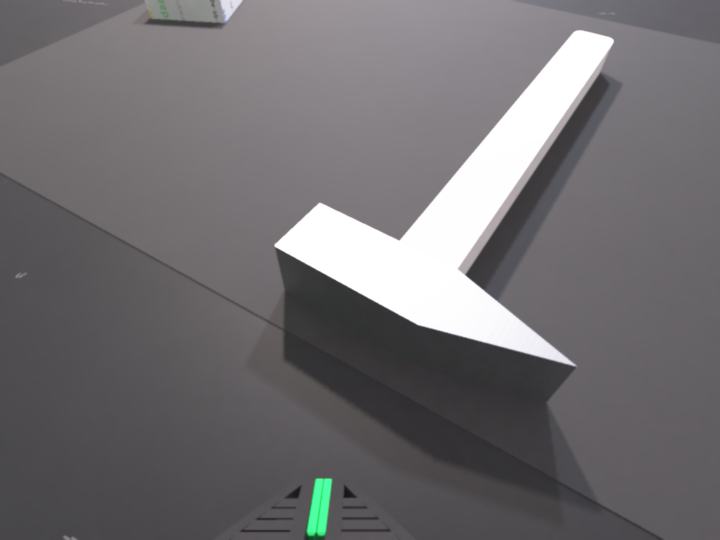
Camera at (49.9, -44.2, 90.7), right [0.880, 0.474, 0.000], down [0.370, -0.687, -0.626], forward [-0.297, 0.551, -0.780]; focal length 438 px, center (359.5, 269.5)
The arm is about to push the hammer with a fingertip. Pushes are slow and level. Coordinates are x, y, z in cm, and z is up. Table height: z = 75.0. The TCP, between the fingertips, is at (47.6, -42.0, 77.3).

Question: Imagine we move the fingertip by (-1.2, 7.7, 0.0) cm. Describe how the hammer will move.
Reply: It slides along with almost no turn.

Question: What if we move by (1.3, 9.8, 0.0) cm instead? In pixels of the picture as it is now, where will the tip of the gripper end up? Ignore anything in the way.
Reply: (481, 265)

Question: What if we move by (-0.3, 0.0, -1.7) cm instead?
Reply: (318, 492)

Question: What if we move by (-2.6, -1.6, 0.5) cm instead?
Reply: (209, 489)
